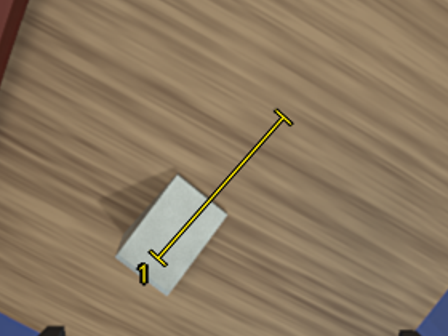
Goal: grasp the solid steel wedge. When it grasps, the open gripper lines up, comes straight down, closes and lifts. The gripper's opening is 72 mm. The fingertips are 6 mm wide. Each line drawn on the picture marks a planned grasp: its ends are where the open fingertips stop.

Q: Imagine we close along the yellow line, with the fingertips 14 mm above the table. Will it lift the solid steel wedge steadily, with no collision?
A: No
